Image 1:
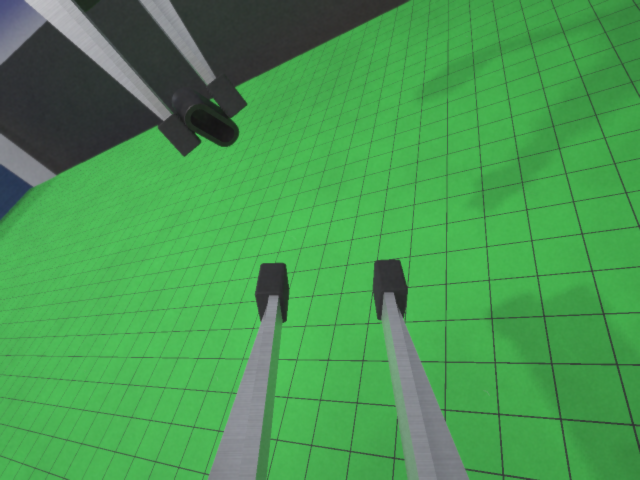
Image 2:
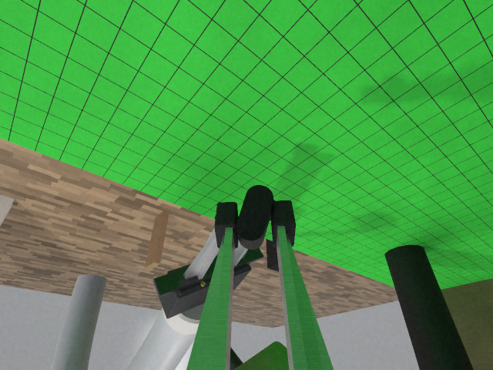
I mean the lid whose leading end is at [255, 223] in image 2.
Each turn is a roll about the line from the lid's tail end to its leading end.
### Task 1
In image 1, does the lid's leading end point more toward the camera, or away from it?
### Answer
Toward
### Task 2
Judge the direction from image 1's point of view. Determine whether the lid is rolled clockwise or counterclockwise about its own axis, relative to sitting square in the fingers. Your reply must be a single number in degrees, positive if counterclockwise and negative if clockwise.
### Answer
18
